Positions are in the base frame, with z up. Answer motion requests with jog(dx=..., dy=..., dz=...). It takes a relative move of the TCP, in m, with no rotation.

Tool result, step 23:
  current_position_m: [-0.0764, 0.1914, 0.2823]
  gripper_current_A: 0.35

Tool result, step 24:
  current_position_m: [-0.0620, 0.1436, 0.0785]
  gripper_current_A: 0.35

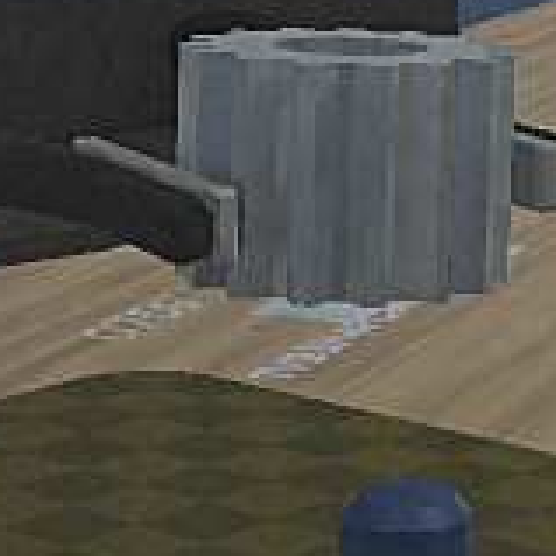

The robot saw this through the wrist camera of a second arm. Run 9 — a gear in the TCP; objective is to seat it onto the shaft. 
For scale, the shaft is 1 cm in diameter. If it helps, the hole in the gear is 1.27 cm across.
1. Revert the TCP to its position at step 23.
jog(dx=-0.0144, dy=0.0478, dz=0.2038)
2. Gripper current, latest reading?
0.35 A
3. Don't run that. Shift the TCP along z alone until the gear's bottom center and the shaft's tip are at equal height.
jog(dx=0.0000, dy=0.0000, dz=-0.0149)
